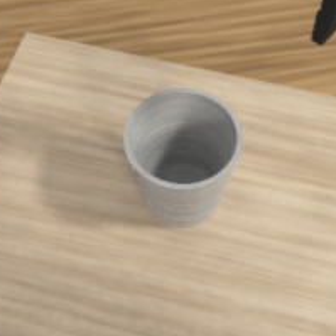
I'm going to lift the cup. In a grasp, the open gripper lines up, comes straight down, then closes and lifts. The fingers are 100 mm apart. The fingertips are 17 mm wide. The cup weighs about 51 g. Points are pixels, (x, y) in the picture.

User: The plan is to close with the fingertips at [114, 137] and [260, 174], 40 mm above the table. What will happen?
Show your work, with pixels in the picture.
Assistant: Way in: clear.
The fingers overlap it by 34 mm from their tips.
Width at the pads: 69 mm
Once gripped, the pads press on it head-on.
Weight: about 51 g
Center of mass: [182, 168], 8 mm horizontally from the middle of where it's gripped
The pads can hold that.
Answer: It's held firmly, and lifts cleanly.
